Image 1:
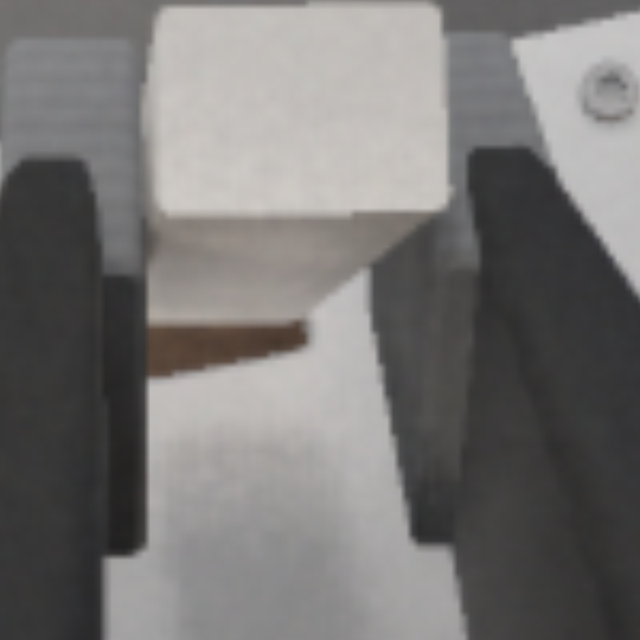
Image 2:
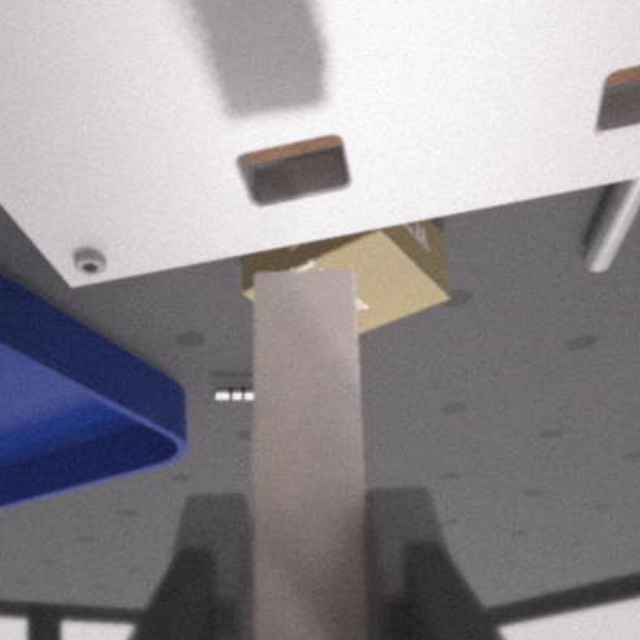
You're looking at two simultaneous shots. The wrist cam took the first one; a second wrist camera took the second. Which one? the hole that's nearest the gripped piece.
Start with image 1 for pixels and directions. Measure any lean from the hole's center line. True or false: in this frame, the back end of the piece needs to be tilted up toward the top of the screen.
True
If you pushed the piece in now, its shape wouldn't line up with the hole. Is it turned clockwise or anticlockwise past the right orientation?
It's turned clockwise past it.
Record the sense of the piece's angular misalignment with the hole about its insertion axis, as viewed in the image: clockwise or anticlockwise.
clockwise
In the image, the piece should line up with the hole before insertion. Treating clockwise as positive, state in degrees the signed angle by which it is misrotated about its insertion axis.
+10°
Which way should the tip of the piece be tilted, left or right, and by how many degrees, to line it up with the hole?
Right, 3 degrees
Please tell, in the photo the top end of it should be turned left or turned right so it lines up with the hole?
left
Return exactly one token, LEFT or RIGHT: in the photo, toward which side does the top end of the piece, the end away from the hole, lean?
RIGHT
